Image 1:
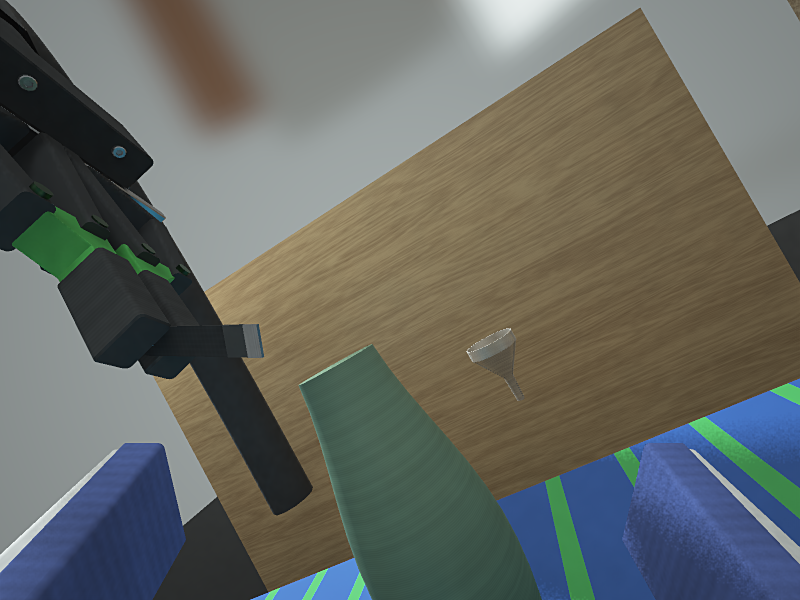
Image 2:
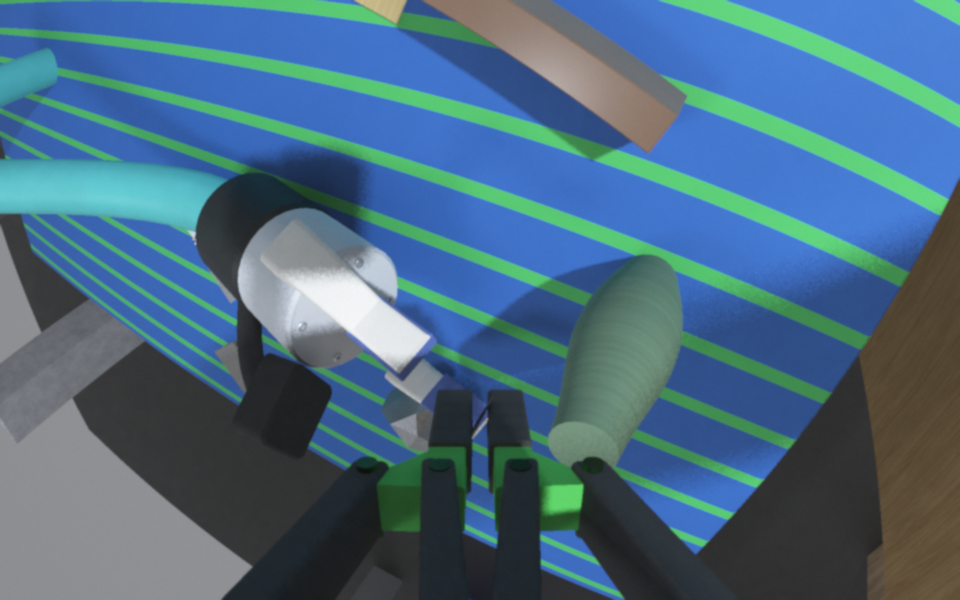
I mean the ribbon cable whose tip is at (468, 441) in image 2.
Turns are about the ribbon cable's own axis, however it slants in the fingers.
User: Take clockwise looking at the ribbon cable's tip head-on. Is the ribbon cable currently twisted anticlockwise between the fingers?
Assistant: yes
